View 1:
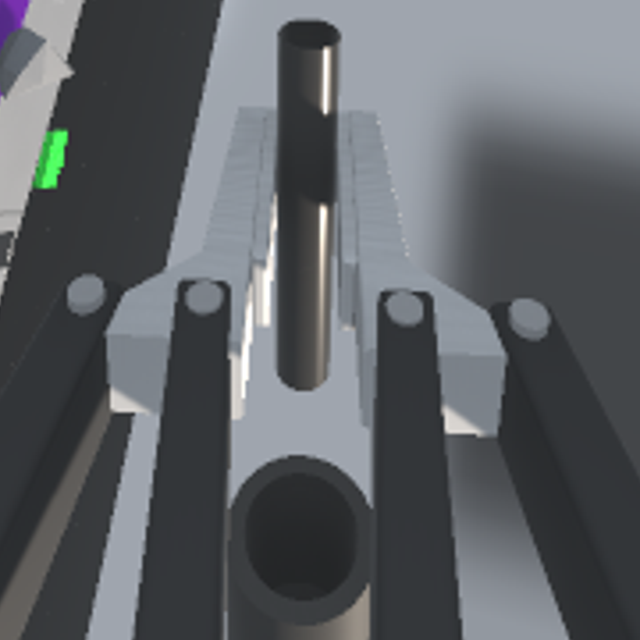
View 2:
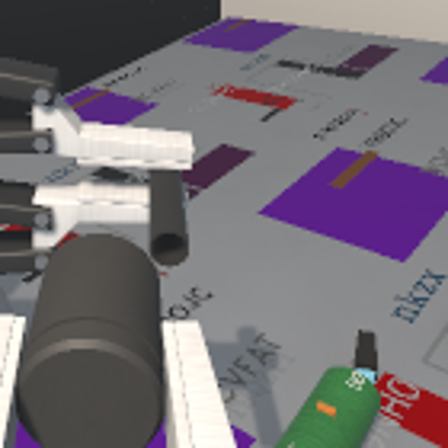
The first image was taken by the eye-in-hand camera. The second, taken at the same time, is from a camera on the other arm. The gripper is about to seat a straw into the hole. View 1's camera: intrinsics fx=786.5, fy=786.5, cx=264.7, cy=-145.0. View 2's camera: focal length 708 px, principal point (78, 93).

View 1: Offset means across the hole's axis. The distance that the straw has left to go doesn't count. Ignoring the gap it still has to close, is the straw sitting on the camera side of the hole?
No
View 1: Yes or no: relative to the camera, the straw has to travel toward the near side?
Yes
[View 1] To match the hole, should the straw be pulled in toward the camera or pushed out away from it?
Pulled in
